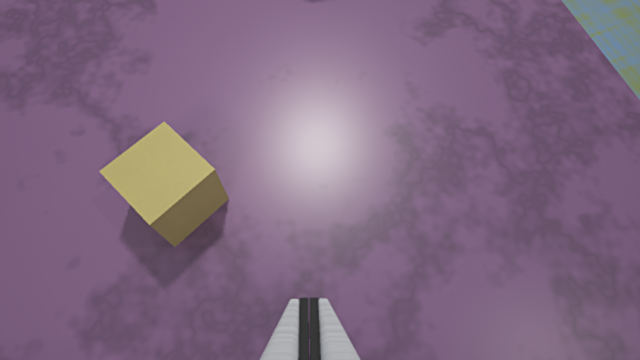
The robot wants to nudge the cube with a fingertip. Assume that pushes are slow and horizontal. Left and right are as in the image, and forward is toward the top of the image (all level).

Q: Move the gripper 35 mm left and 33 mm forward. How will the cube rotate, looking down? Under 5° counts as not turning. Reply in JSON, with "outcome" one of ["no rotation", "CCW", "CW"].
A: {"outcome": "no rotation"}

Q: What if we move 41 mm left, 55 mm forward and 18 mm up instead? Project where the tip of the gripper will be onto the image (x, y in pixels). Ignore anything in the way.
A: [154, 95]

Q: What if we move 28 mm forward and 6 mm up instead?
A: [310, 210]
